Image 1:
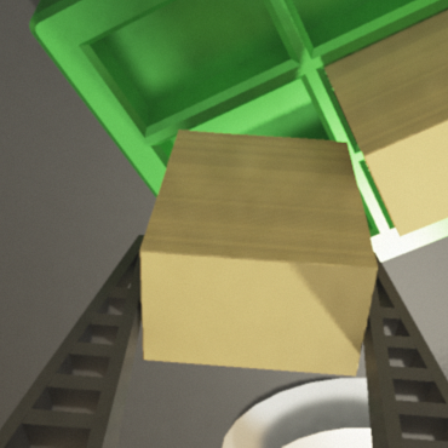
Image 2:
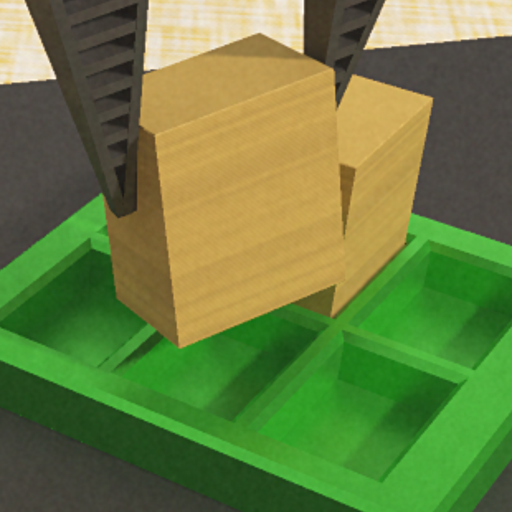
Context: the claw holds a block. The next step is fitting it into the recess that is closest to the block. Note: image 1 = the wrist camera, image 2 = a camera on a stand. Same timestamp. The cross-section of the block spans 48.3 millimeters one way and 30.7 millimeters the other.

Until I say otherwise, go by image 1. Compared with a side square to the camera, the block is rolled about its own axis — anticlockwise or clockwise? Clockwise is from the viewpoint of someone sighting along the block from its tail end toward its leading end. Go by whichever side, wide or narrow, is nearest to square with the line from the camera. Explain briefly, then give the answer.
Across its leading end, its midline runs from (178,175) to (340,187)
Square to the camera, that would run from (178,178) to (340,185)
So it's rolled about 2° clockwise
Answer: Clockwise
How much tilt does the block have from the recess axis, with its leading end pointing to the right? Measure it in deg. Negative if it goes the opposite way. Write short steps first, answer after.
Leading end at (259,181)
50 mm back along its center line: (254,293)
If it were straight, that would be at (284,313)
The difference has a component of 25.2 px to the left
At about 4.39 px/mm, that's 25.2 / 4.39 = 5.7 mm
Its tail end leans asin(5.7 / 50) = 7° that way, so its leading end points to the right
Answer: 7
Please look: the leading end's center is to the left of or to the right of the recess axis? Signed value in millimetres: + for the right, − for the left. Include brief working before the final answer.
Leading end at (259,181), recess at (250,152)
Gap along the axis ≈ 16.9 mm
Pushed straight in, it lands at (253,149)
Its miss has a component of 3.4 px to the right
Scale that way ≈ 3.12 px/mm
Offset = 3.4 / 3.12 = 1.1 mm
Answer: 1.1
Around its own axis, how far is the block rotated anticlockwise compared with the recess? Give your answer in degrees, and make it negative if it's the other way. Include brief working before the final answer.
Across its leading end, its midline runs from (178,175) to (340,187)
Matched to the recess, that would run from (188,209) to (335,151)
So it's rolled about 29° clockwise
Answer: -29
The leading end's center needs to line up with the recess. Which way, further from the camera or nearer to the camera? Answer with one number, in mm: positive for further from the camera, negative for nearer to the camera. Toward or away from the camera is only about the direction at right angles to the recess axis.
0.9
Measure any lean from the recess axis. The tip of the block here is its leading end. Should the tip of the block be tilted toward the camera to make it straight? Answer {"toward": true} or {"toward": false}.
{"toward": true}
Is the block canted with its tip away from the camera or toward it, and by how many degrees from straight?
Tip away from the camera, 9°
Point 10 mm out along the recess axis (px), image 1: (253,170)
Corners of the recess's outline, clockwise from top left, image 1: (158,147), (301,81), (337,156), (205,213)
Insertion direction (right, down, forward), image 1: [-0.09, -0.58, 0.81]
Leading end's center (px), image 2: (229,290)
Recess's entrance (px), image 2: (222,348)
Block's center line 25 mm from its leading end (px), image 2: (221,203)
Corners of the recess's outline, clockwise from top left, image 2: (120,371), (214,287), (319,326), (230,416)
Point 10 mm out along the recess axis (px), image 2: (226,316)
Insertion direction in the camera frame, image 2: [-0.01, 0.81, 0.59]
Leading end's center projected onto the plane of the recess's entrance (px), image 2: (222,345)
